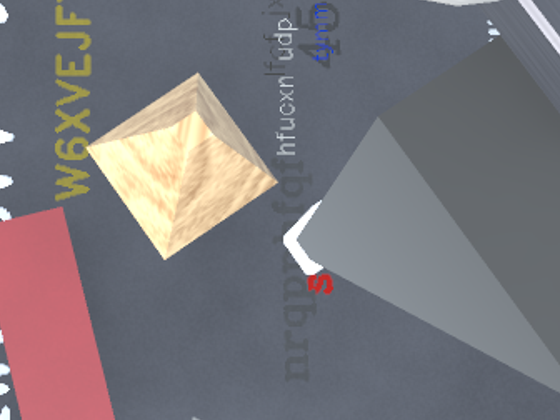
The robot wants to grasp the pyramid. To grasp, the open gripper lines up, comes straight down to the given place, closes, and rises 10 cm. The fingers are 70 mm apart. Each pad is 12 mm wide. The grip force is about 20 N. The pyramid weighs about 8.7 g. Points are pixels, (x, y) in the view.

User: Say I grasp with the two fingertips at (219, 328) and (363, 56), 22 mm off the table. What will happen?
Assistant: The fingers miss it, and close on air.
